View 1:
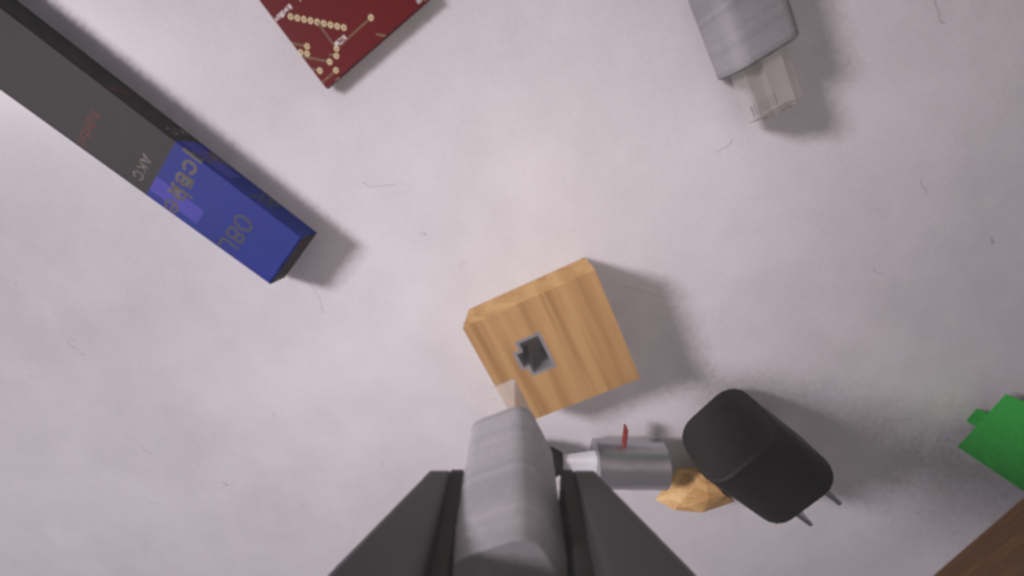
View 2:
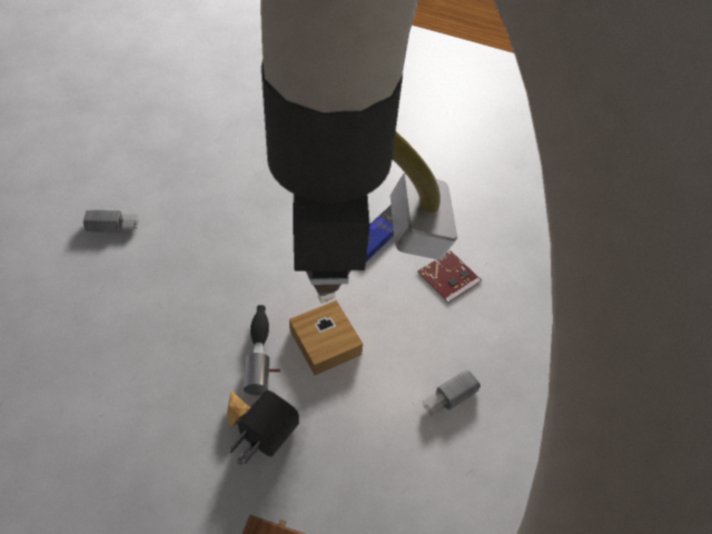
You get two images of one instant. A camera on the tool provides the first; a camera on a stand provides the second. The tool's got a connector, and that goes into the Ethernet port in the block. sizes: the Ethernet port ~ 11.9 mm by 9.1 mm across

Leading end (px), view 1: (512, 400)
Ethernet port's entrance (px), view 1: (535, 354)
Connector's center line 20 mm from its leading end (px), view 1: (512, 458)
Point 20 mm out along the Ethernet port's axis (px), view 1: (539, 389)
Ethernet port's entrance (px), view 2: (325, 325)
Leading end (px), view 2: (326, 298)
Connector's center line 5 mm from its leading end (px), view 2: (326, 294)
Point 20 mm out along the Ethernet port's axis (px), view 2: (325, 310)
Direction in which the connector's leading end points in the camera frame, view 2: [-0.04, 0.60, 0.80]
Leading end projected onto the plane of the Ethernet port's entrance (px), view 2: (325, 316)
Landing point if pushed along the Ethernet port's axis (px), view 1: (512, 353)
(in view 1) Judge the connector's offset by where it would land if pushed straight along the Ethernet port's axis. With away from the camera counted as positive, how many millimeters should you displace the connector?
0.9 mm
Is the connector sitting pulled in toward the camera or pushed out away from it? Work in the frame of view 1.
Pulled in toward the camera, 0.9 mm.
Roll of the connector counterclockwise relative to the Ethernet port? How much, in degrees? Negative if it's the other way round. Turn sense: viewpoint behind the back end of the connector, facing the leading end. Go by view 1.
-1
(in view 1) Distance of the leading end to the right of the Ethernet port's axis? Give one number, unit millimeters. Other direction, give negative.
-7.6
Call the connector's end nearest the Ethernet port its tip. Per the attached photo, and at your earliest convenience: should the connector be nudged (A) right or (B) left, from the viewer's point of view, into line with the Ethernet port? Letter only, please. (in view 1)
A
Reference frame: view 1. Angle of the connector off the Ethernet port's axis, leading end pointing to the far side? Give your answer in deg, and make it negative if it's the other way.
-1
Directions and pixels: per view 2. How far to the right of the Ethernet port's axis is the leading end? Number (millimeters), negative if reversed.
0.1
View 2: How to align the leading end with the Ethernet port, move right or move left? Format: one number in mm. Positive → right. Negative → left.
-0.1
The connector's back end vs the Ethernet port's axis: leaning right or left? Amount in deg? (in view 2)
1° left
